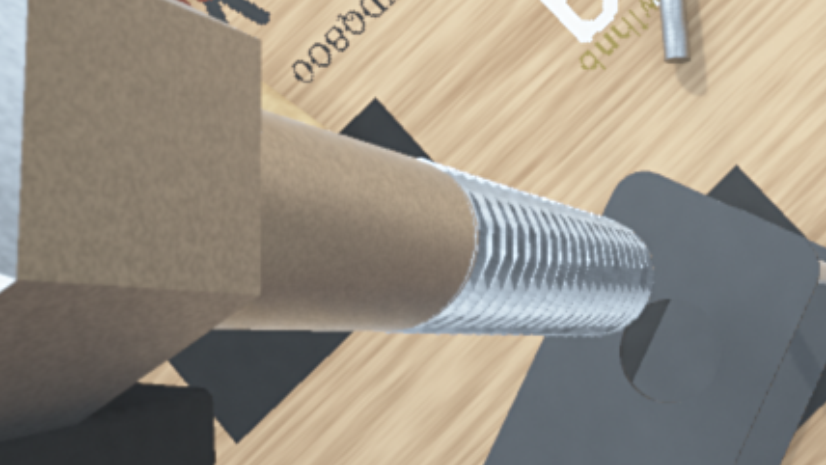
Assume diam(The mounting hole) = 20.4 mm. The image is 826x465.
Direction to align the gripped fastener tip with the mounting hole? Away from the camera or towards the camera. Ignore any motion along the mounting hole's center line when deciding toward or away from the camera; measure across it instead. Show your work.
Tip at [600, 277], mounting hole at [670, 350]
Gap along the axis ≈ 29.1 mm
Pushed straight in, it lands at [654, 282]
Its miss has a component of 16.6 px away from the camera
Scale that way ≈ 4.97 px/mm
Offset = 16.6 / 4.97 = 3.3 mm
Final answer: towards
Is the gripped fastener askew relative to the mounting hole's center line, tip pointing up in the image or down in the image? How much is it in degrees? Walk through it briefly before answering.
Tip at [600, 277]
50 mm back along its center line: [446, 252]
If it were straight, that would be at [450, 264]
The difference has a component of 12.2 px up in the image
At about 8.22 px/mm, that's 12.2 / 8.22 = 1.5 mm
Its rear end leans asin(1.5 / 50) = 2° that way, so its tip points down in the image
Final answer: 2 degrees down
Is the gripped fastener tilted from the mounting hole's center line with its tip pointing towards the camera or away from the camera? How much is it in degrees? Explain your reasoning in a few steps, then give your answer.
Tip at [600, 277]
50 mm back along its center line: [446, 252]
If it were straight, that would be at [450, 264]
The difference has a component of 4.1 px away from the camera
At about 7.93 px/mm, that's 4.1 / 7.93 = 0.5 mm
Its rear end leans asin(0.5 / 50) = 1° that way, so its tip points towards the camera
Final answer: 1 degree towards
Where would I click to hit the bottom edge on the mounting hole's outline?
[669, 403]
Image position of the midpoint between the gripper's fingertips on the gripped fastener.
[141, 161]
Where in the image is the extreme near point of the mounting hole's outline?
[721, 349]
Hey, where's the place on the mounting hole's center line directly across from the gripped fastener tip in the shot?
[618, 357]
